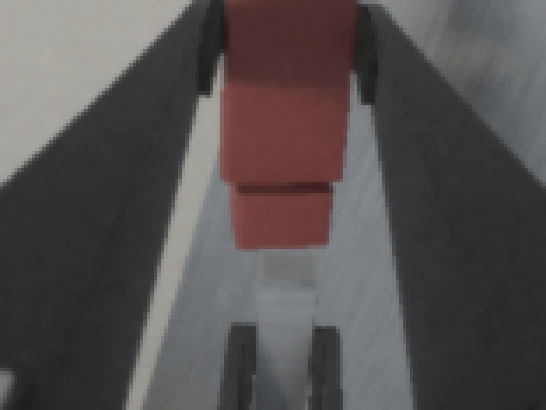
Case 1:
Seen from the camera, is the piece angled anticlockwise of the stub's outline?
Yes
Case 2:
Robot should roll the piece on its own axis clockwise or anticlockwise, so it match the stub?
clockwise
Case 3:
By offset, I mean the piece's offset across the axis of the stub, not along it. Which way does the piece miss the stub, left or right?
left
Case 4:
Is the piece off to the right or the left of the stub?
It's off to the left.
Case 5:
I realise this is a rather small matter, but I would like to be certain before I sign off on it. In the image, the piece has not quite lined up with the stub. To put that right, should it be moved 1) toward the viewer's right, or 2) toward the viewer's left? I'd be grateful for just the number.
1
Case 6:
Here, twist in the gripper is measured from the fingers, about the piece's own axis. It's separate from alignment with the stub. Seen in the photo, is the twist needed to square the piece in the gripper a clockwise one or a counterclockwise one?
It's a clockwise twist.
